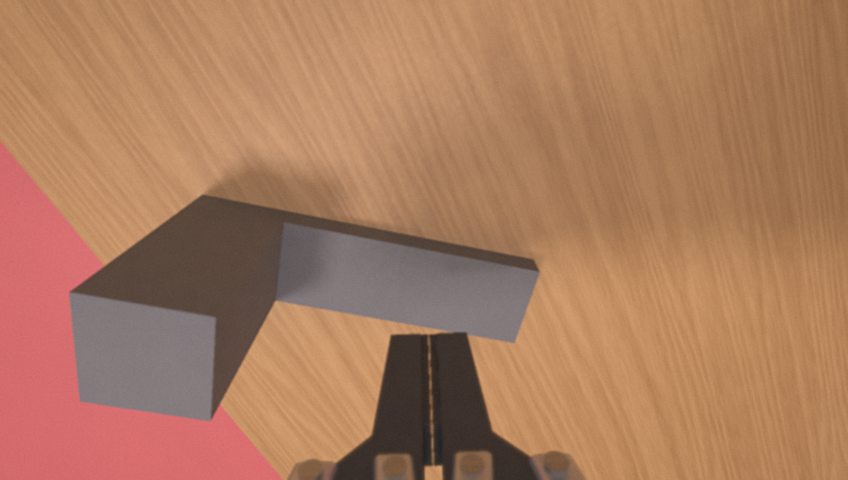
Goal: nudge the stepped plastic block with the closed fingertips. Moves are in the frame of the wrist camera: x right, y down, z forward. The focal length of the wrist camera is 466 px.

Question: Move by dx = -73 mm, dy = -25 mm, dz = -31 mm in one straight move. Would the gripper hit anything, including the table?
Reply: Yes

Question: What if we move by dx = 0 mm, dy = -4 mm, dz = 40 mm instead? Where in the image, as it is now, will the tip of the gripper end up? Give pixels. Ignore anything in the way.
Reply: (428, 314)

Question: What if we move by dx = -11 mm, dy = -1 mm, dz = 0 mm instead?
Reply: (390, 350)
